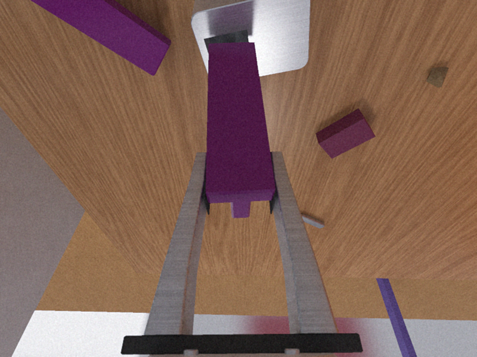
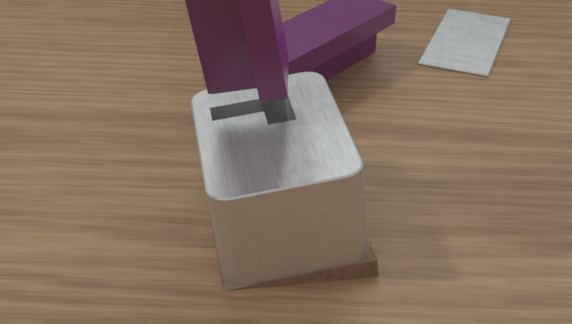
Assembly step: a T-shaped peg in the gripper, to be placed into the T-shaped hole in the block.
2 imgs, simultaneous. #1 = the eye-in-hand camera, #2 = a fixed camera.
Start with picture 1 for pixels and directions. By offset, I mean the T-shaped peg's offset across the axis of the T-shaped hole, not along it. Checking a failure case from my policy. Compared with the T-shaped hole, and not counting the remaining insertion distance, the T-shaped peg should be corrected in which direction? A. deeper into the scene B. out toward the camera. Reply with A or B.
A

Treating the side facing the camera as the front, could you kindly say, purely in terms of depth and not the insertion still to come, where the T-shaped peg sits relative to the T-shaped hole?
In front of it

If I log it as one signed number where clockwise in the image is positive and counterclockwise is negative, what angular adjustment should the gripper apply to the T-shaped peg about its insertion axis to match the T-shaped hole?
-11°

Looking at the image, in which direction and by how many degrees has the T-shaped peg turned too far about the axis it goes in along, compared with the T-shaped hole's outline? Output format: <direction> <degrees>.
clockwise 11

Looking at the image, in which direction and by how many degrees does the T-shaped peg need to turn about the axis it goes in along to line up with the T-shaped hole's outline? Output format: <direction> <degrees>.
counterclockwise 11

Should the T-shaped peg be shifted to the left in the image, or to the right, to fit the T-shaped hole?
It should be shifted to the left.

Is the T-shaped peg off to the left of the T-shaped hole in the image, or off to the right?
It's off to the right.

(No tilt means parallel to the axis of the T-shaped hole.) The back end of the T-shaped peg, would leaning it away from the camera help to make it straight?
No

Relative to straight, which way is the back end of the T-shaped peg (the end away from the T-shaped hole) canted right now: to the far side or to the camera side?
Far side

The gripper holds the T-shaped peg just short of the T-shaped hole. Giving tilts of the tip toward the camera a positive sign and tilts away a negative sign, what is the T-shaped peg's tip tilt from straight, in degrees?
+3°

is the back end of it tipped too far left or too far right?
right

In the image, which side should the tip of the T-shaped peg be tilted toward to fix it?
Right
